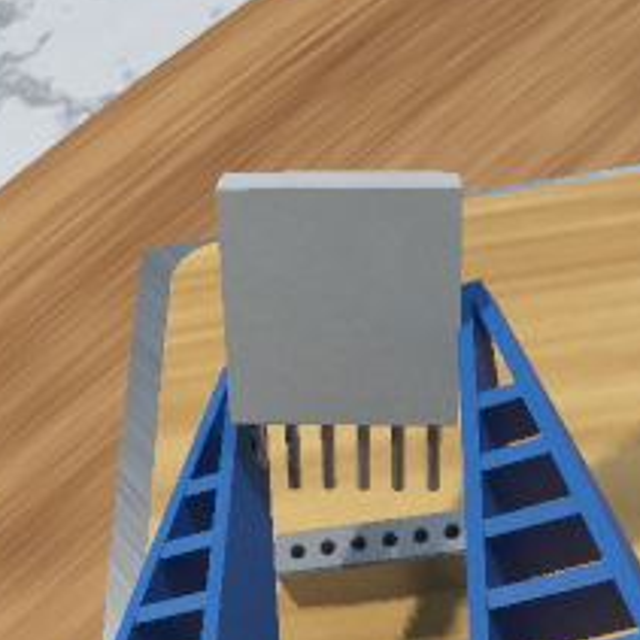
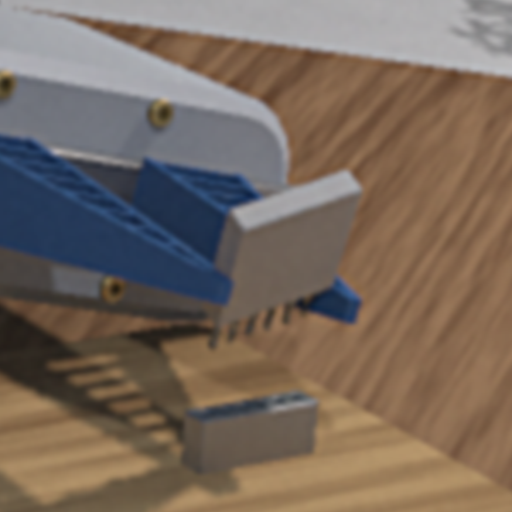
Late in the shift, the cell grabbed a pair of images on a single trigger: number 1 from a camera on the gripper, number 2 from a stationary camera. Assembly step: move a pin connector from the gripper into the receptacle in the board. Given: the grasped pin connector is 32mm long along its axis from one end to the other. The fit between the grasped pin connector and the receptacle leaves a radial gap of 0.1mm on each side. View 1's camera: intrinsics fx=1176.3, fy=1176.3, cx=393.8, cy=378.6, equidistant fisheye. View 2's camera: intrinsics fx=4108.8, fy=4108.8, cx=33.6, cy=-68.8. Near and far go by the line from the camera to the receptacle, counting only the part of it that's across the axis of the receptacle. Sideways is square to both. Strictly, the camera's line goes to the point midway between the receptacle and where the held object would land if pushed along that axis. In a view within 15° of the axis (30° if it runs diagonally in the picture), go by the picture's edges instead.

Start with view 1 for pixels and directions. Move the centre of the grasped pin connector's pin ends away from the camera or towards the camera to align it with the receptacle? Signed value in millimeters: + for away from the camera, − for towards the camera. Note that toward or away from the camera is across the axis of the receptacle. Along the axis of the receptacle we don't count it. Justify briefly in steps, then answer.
View 1: bottom at (346, 487), receptacle at (373, 541)
View 2: bottom at (257, 330), receptacle at (252, 404)
Let g be the gap along the axis, d the offset away from view 1's camera, and s the offset to the right in view 1
s ≈ 0.0 mm
In view 1 it looks 6.2 mm out along the axis: 0.49 g + 0.87 d = 6.2
In view 2 it looks 11.9 mm out along the axis: 0.94 g - 0.18 d - 0.3 s = 11.9
Solving: g = 12.7 mm, d = 0.0 mm
Answer: 0.0
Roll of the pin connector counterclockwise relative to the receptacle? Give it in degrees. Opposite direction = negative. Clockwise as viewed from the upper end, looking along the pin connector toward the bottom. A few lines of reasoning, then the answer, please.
Across its bottom, its midline runs from (256, 486) to (437, 487)
Matched to the receptacle, that would run from (256, 486) to (437, 487)
So it's rolled about 0°
Answer: 0
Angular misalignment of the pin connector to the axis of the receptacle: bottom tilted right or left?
Left
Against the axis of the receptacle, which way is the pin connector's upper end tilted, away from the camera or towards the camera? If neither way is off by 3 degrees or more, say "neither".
Away
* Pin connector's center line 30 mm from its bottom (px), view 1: (340, 203)
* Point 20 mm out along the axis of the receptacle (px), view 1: (328, 449)
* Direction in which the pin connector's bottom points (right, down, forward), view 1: [0.00, 0.90, 0.44]
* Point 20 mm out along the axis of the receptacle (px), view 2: (261, 287)
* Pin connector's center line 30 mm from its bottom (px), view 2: (293, 209)
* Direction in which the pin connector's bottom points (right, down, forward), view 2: [-0.15, 0.70, 0.70]
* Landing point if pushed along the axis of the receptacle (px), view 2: (251, 404)
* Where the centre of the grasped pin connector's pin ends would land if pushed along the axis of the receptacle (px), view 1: (373, 542)
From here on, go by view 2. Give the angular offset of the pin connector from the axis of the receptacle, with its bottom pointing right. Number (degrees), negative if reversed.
-8
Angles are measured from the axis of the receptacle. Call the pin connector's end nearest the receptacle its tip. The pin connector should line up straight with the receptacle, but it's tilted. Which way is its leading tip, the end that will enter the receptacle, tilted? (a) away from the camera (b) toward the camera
a
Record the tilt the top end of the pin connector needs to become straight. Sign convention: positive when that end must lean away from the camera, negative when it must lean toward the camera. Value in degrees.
30°
